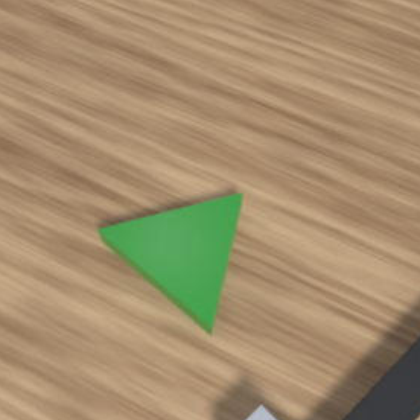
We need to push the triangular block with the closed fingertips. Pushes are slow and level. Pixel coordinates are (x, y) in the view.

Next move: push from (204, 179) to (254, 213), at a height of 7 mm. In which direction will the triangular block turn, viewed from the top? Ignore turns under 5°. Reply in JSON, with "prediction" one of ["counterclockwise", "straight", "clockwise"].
{"prediction": "clockwise"}
